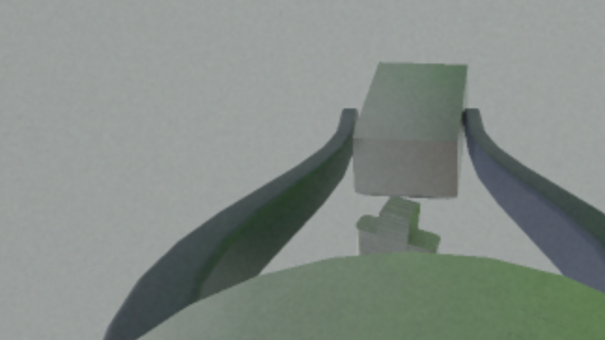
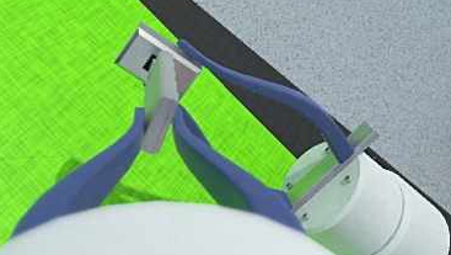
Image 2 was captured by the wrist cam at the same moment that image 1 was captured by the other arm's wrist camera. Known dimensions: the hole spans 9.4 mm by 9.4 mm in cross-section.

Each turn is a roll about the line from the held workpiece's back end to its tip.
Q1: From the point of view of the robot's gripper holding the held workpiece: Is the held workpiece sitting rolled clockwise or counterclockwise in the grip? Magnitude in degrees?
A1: 22° clockwise
